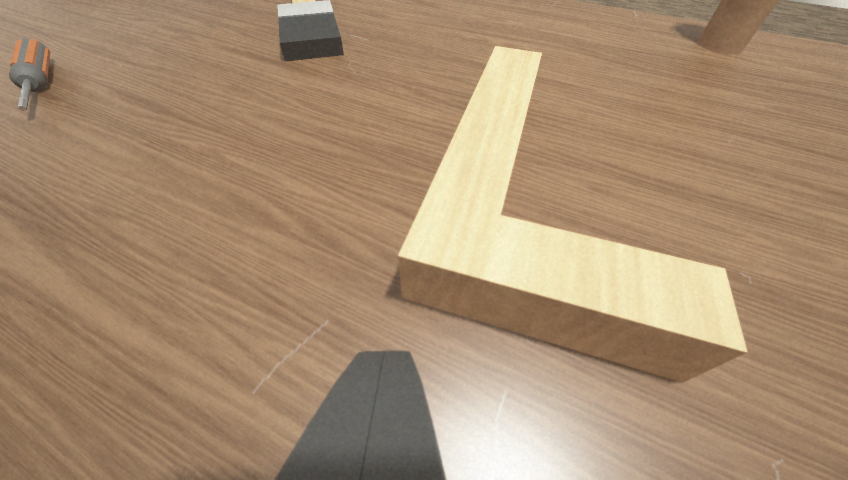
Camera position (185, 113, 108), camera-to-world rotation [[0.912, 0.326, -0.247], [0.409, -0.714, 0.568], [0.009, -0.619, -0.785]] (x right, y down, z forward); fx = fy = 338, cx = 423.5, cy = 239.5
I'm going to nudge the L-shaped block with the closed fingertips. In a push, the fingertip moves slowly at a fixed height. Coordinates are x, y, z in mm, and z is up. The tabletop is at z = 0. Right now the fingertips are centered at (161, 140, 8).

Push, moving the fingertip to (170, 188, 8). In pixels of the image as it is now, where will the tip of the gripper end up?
(466, 247)

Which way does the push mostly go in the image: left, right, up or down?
up

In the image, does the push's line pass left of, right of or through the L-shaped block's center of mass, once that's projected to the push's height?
Through it

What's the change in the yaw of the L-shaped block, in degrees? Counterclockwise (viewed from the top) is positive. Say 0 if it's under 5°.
0

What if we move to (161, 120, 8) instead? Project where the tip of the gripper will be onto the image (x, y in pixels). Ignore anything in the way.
(347, 427)

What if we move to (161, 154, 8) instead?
(405, 316)
